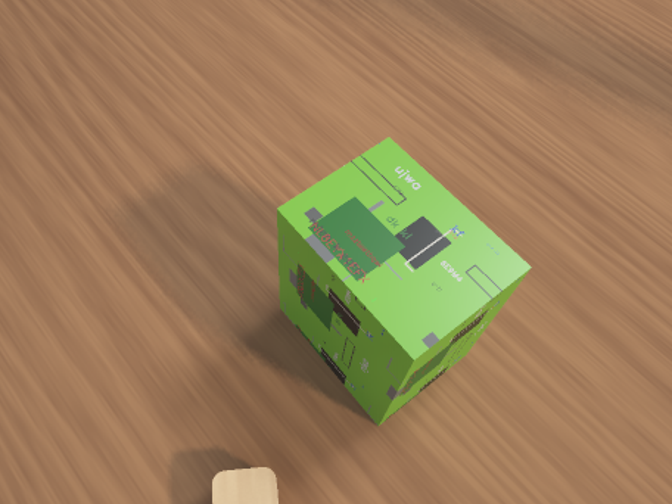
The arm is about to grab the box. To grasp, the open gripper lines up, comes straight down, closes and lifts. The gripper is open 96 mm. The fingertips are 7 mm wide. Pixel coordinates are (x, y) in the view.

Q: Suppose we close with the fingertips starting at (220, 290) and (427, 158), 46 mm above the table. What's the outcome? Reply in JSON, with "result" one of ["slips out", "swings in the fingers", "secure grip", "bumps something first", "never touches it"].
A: {"result": "secure grip"}
